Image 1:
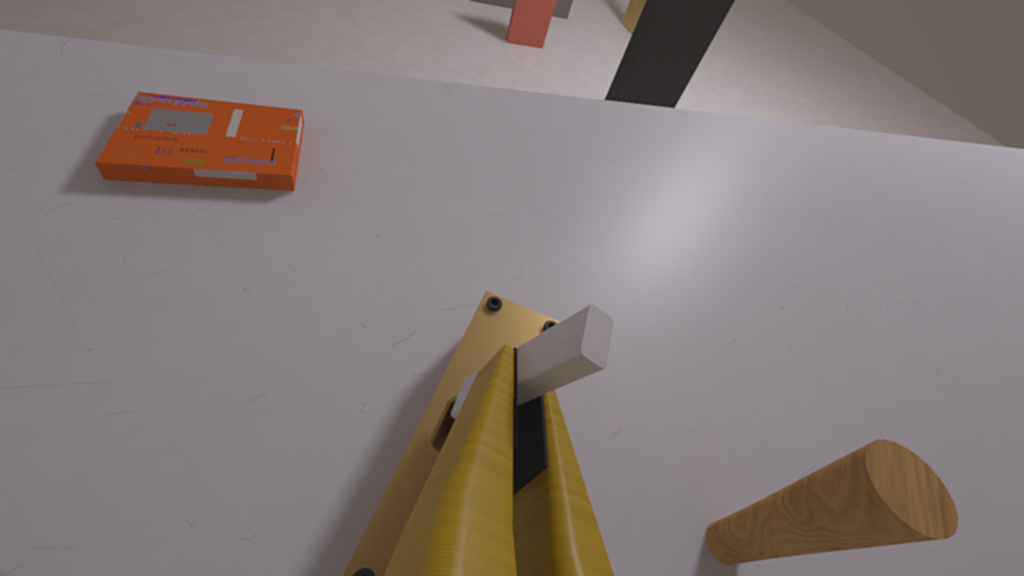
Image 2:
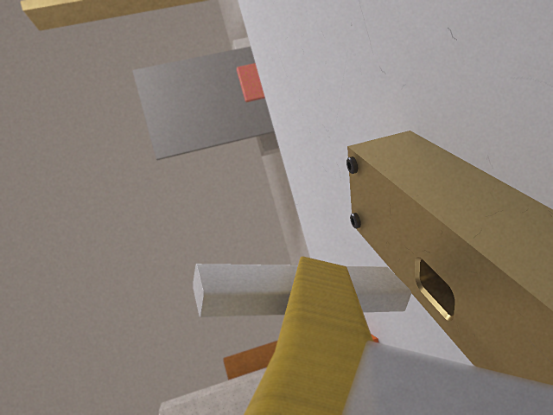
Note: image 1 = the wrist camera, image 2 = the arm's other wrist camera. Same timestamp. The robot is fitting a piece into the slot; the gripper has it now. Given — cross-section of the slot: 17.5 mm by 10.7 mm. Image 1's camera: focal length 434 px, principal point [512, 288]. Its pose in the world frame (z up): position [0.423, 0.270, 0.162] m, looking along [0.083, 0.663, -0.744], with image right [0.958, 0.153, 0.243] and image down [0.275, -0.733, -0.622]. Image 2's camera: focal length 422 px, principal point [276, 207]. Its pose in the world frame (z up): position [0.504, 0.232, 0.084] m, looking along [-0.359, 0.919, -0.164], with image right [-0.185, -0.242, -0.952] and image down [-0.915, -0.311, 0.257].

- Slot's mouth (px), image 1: [457, 425]
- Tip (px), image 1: [467, 400]
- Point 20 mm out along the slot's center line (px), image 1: [468, 399]
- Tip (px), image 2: [394, 288]
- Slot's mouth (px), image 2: [433, 287]
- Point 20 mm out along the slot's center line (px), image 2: [370, 308]
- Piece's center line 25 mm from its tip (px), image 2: [319, 288]
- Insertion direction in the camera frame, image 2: [0.95, -0.26, 0.16]
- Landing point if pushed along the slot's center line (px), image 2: [424, 278]
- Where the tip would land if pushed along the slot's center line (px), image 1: [462, 413]

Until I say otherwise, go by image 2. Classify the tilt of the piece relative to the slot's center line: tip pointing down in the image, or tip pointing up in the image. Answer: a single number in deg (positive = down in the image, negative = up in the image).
13.7

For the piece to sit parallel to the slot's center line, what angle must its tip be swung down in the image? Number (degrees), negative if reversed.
-13.7

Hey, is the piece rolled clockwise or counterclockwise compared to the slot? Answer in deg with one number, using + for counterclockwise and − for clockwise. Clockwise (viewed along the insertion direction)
3.1

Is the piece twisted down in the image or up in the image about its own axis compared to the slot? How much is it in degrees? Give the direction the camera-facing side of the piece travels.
3.1° up

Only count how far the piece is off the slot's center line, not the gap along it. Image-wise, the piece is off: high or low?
High

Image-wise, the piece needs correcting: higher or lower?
Lower

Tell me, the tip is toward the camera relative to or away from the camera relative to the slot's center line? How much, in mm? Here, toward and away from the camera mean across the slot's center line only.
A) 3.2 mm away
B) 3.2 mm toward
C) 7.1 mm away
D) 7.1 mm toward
A

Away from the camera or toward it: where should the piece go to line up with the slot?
Toward it

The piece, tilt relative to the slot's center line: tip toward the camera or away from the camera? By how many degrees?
16.3° away

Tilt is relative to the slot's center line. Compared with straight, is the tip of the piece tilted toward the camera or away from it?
The tip is tilted 16.3° away from the camera.

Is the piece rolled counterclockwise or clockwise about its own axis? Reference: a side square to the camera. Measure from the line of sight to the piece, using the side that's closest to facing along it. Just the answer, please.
Clockwise

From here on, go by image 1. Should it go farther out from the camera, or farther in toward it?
Farther in toward the camera, 4.5 mm.

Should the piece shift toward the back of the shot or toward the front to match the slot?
Toward the front
